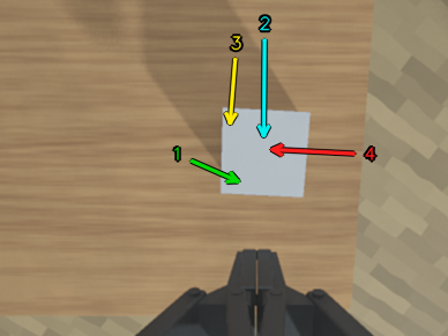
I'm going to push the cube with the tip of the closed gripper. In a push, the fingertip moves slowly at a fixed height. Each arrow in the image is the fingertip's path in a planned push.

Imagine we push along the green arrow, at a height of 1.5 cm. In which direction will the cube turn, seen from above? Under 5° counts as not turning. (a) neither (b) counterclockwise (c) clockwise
b

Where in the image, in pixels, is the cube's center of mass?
[263, 150]

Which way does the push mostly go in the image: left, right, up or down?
right

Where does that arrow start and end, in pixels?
From [191, 161] to [237, 181]
